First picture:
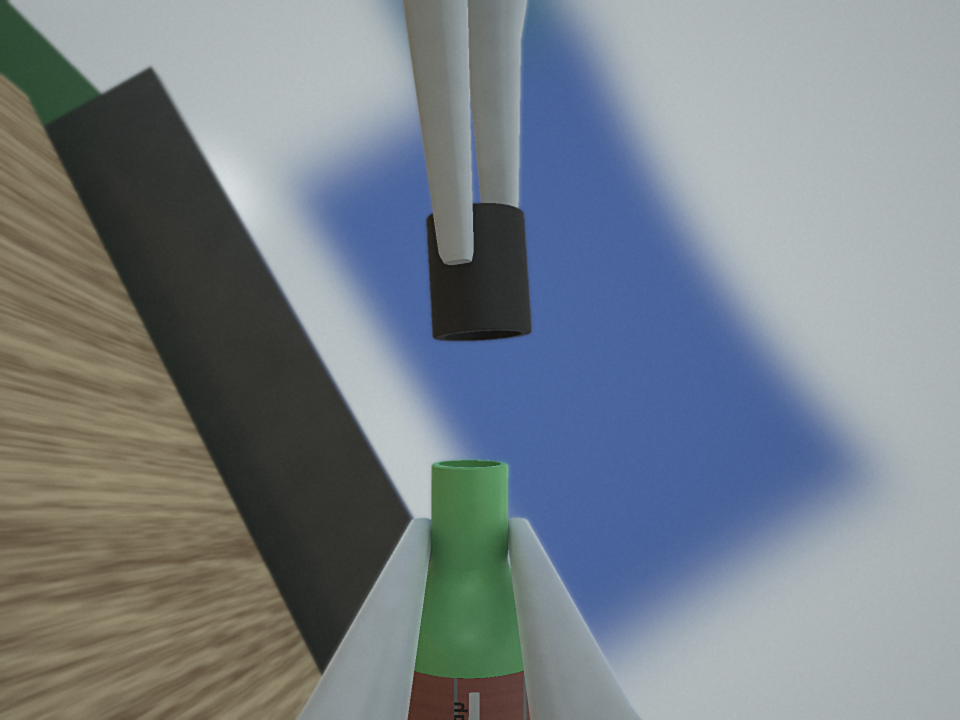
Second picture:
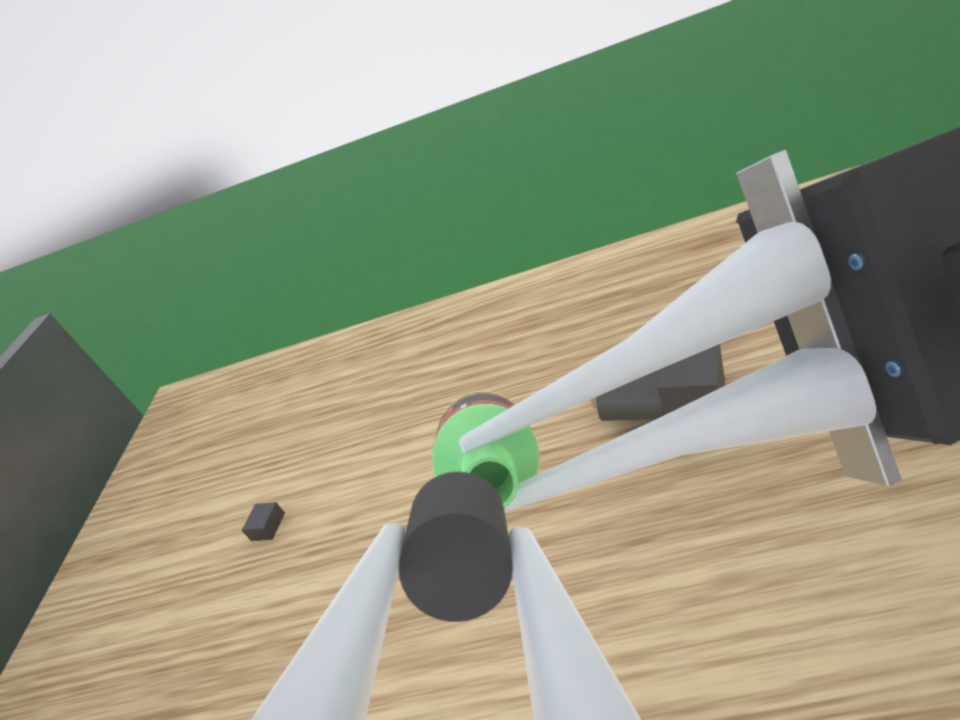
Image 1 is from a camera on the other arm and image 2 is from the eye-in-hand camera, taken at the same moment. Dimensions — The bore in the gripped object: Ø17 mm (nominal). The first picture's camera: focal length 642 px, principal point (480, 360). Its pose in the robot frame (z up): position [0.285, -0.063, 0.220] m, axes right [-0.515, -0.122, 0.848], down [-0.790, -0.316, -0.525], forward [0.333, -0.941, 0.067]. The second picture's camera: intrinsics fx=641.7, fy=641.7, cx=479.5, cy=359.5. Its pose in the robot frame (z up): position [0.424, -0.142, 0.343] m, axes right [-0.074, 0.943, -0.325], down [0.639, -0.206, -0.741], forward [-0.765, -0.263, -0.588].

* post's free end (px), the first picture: (469, 463)
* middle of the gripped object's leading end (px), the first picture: (482, 335)
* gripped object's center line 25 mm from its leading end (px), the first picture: (475, 222)
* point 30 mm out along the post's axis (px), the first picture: (470, 315)
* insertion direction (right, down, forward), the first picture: [0.00, 1.00, -0.05]
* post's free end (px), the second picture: (489, 484)
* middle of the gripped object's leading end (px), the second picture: (457, 516)
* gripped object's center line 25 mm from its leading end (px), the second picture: (455, 566)
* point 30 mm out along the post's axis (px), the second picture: (495, 519)
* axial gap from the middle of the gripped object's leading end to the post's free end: 26.5 mm
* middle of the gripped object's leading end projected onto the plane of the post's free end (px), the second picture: (458, 486)
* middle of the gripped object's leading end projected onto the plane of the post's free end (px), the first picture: (482, 459)
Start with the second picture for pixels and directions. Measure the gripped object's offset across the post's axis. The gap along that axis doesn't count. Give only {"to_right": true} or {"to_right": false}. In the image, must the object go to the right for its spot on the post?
{"to_right": true}
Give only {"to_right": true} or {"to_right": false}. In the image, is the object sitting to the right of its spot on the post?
{"to_right": false}
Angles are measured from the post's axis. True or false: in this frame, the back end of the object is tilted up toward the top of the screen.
False
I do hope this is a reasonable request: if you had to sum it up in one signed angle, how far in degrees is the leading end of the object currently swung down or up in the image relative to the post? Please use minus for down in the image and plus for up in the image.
+4°
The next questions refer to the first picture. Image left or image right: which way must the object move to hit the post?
Image left
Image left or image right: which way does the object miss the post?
Image right
